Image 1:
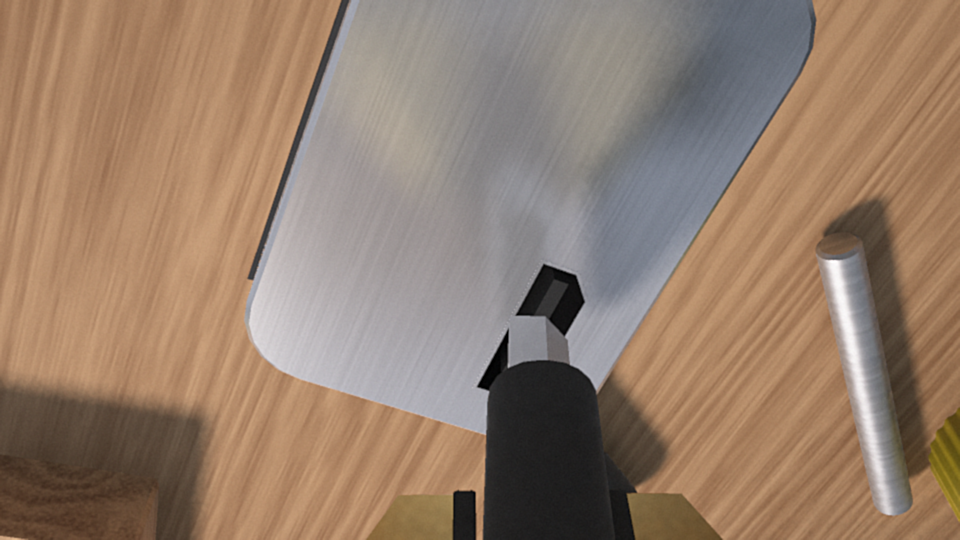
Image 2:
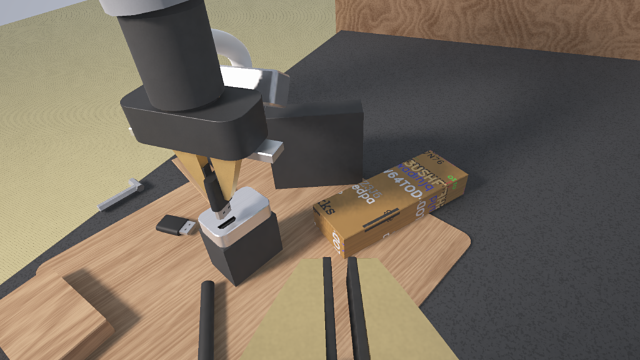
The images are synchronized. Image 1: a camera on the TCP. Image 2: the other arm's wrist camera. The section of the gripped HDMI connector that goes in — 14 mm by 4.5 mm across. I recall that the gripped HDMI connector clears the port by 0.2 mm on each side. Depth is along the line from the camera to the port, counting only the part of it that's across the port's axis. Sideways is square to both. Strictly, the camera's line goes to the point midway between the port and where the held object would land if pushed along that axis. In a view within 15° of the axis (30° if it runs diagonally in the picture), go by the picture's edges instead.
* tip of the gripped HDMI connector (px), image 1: (536, 389)
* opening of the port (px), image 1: (534, 336)
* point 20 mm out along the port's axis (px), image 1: (551, 512)
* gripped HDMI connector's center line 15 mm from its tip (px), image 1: (541, 527)
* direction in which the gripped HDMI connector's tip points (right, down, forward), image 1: [0.03, -0.49, 0.87]
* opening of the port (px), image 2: (227, 223)
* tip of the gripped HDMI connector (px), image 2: (225, 213)
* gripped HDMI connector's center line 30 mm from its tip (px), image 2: (215, 179)
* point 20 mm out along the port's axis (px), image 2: (221, 202)
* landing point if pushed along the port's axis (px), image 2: (227, 221)
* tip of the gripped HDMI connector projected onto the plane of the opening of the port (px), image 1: (530, 326)

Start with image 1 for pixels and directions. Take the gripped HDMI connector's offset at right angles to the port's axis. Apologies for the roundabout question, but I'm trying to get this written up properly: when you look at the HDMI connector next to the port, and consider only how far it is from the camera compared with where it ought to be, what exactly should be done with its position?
Move it farther from the camera

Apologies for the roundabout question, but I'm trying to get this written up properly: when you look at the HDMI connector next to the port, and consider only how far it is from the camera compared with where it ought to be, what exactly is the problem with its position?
It's too close to the camera

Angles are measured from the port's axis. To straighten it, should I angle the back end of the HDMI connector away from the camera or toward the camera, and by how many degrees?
Away from the camera, 4 degrees

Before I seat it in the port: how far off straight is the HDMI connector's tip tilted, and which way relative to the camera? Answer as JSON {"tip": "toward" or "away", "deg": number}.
{"tip": "away", "deg": 4}

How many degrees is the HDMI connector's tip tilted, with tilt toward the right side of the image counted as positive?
2°

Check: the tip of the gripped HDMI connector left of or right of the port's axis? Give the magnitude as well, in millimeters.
left, 0.3 mm

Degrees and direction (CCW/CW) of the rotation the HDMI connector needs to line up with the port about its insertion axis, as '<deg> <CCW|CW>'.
22 CW

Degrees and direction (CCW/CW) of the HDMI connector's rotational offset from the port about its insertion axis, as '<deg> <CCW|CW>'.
22 CCW

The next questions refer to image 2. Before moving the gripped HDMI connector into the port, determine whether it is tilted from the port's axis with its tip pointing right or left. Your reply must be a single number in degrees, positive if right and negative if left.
-1
